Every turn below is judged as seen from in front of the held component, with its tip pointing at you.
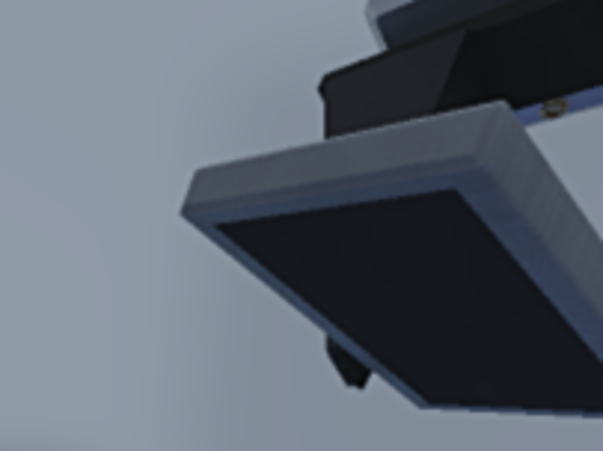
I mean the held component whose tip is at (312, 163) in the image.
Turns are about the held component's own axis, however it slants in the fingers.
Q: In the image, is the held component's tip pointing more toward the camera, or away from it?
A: toward
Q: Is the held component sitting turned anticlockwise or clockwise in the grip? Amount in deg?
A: clockwise, 6.7 deg
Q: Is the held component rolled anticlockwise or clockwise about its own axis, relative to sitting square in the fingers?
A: clockwise
